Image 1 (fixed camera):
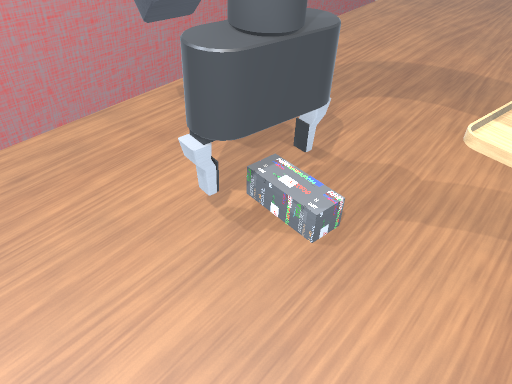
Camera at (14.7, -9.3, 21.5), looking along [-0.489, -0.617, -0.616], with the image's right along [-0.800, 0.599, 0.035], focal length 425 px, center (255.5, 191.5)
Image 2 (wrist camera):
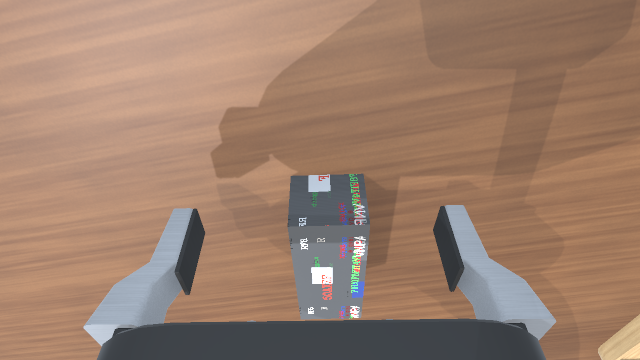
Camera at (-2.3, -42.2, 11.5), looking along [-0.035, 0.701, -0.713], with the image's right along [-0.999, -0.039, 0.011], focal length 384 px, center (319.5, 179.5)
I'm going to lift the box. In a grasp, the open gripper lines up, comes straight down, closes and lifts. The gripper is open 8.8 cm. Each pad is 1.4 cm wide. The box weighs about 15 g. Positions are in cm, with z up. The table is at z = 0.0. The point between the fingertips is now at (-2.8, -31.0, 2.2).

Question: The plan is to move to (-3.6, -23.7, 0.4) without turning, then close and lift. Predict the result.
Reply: It's held firmly, and lifts cleanly.

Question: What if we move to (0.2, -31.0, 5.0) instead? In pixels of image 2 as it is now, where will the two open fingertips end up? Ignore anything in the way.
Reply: (88, 287) and (363, 283)

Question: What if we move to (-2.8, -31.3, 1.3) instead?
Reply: (205, 196) and (432, 194)

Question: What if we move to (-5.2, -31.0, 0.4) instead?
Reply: (270, 186) and (483, 184)

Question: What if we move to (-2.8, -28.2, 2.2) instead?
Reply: (213, 263) and (419, 261)

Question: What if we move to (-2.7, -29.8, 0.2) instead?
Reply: (213, 202) and (416, 199)
